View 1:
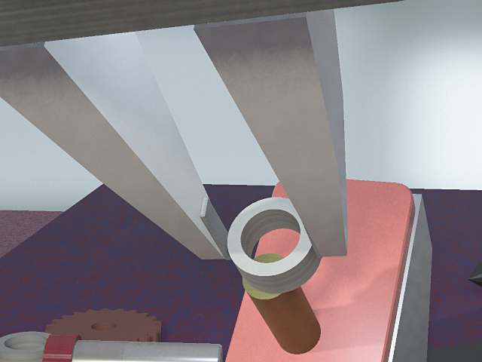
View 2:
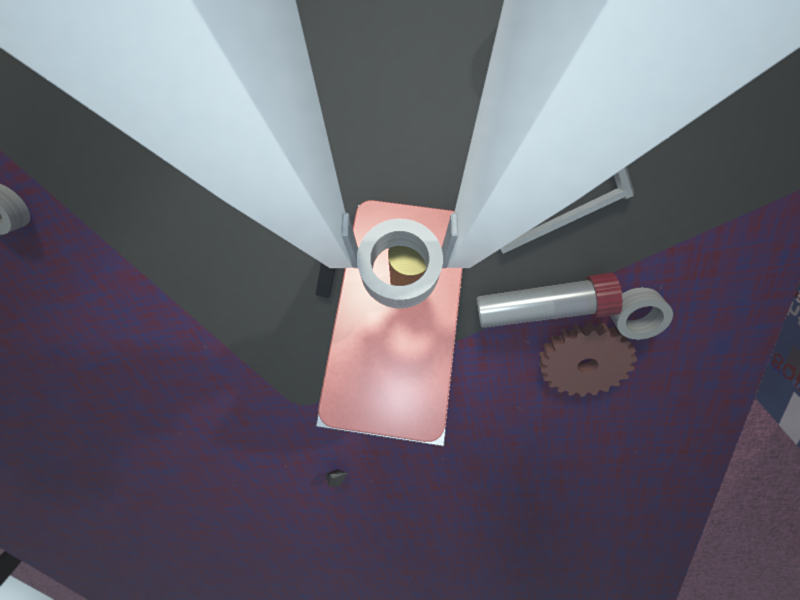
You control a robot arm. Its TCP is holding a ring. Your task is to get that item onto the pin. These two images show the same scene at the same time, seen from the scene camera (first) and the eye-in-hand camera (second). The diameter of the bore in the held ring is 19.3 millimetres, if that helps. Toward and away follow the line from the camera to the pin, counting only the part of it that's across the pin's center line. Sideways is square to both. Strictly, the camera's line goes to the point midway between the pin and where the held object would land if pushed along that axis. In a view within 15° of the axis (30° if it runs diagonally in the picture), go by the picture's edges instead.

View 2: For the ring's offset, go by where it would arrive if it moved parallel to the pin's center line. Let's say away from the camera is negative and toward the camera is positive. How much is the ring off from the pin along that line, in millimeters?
+7.2 mm
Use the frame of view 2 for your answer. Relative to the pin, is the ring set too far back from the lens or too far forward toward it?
Too far forward toward the lens, 7.2 mm.
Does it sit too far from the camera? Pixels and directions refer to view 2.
No.
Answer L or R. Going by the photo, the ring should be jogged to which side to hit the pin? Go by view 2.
R
